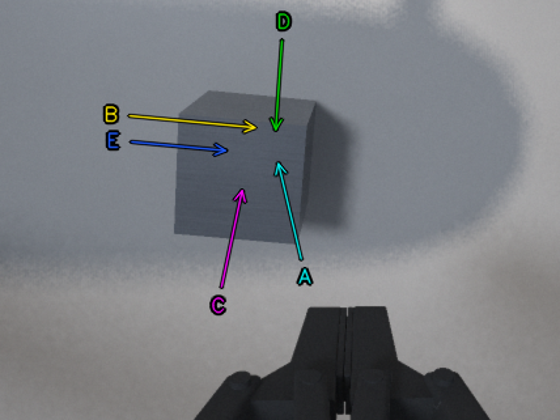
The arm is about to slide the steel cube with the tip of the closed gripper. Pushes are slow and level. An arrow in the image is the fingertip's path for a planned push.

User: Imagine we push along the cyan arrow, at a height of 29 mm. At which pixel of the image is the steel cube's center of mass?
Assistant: (250, 162)

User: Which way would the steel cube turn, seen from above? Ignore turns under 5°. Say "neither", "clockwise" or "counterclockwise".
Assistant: counterclockwise
